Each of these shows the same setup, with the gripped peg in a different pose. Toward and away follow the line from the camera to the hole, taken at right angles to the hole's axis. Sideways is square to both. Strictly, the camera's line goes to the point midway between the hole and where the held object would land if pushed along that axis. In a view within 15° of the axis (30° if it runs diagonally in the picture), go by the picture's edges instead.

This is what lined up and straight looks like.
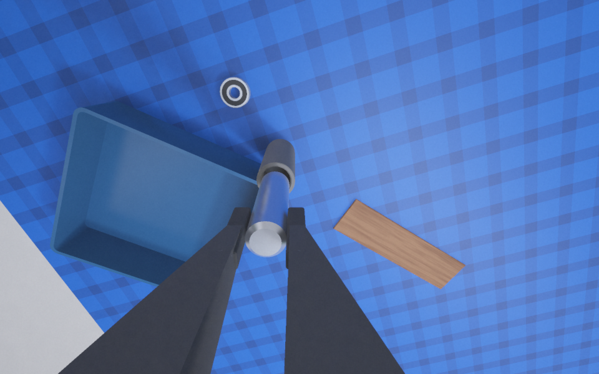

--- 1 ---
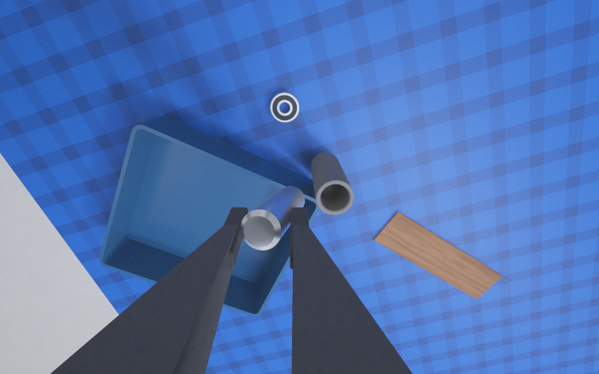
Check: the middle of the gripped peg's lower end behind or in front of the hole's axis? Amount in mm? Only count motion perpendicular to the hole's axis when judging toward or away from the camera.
4.7 mm in front

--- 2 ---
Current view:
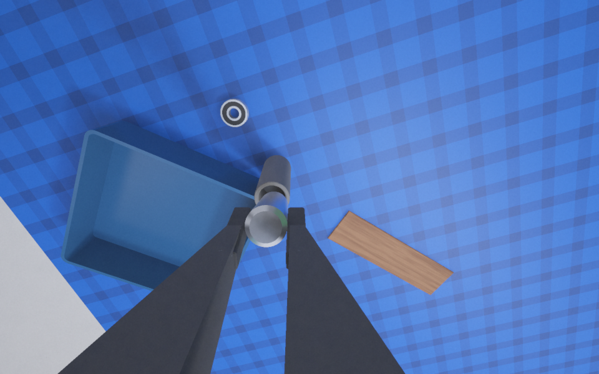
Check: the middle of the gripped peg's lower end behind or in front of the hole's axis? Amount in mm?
3.3 mm in front

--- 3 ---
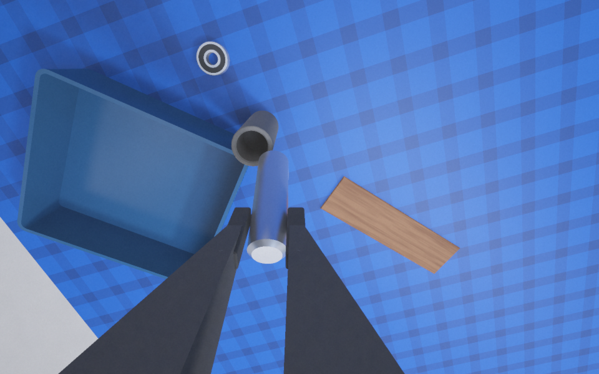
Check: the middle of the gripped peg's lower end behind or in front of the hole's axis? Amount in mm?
2.1 mm behind

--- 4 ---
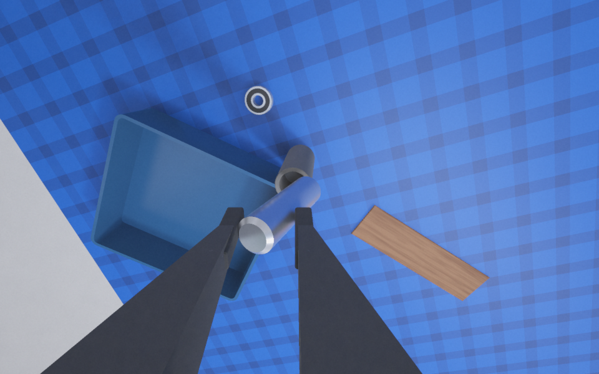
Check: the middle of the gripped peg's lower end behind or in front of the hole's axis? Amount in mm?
4.9 mm in front

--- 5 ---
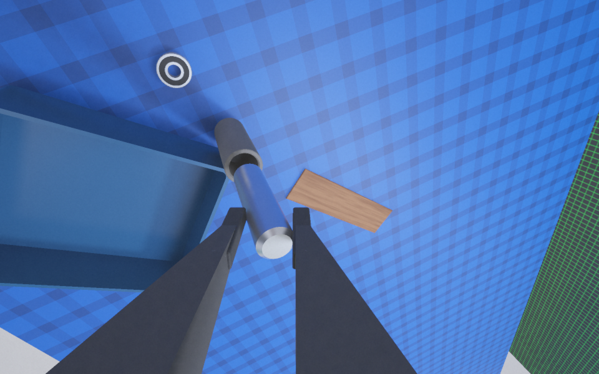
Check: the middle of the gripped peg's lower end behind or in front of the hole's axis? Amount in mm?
0.0 mm

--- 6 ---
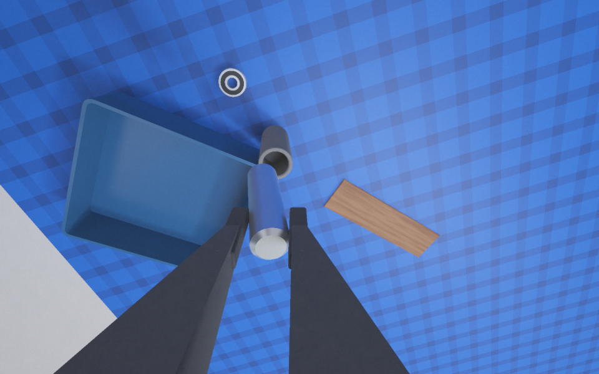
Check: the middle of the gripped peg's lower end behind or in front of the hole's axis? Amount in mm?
4.2 mm in front

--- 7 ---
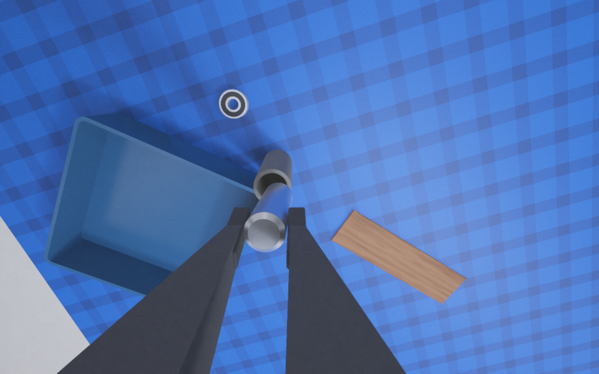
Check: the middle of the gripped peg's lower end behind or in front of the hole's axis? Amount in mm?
2.6 mm behind
